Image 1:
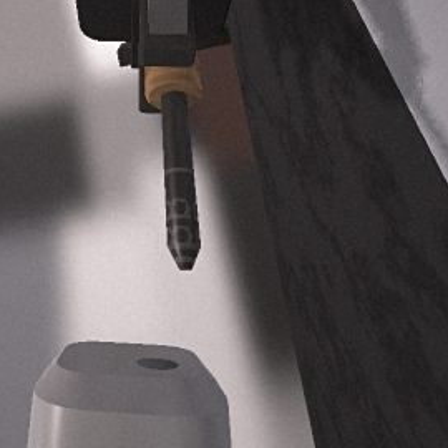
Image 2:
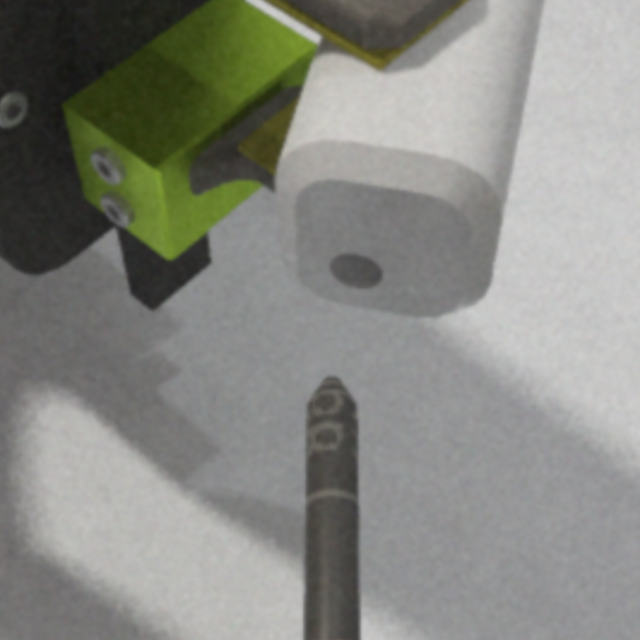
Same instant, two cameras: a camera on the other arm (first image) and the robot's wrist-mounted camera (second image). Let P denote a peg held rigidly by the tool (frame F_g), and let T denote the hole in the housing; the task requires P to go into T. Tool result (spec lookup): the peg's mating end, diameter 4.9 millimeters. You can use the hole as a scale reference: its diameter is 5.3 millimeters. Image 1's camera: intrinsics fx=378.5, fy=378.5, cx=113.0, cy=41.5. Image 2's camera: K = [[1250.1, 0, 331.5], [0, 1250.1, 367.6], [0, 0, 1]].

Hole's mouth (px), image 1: (157, 363)
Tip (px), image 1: (185, 269)
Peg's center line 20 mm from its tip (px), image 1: (176, 137)
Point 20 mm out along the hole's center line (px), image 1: (155, 195)
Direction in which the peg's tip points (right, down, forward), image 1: [-0.04, 0.76, -0.65]
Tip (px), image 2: (332, 381)
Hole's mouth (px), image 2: (356, 271)
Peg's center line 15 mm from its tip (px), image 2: (332, 522)
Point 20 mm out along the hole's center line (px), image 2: (309, 443)
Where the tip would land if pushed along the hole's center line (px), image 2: (354, 296)
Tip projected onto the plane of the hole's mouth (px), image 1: (189, 365)
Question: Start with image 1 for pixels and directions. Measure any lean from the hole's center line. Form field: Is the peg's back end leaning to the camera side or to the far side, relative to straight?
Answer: The back end leans 12.4° to the far side.
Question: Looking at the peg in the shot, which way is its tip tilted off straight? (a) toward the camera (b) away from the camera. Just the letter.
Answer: a
